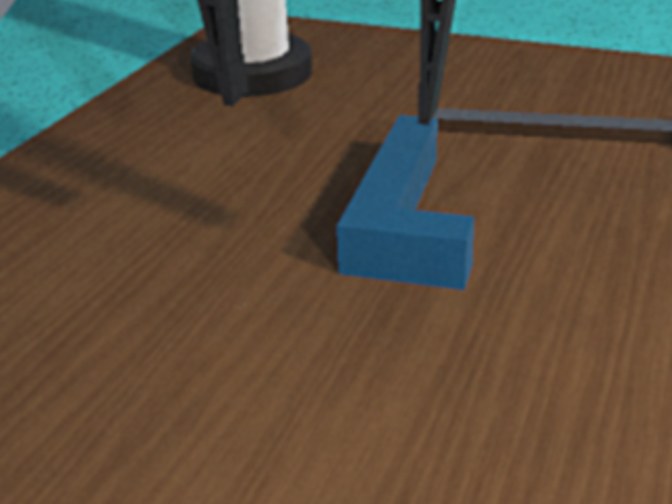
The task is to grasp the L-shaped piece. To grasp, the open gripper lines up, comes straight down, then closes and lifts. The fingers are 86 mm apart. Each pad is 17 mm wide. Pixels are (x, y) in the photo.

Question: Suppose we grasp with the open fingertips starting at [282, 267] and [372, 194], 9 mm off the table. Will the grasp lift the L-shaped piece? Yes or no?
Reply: No
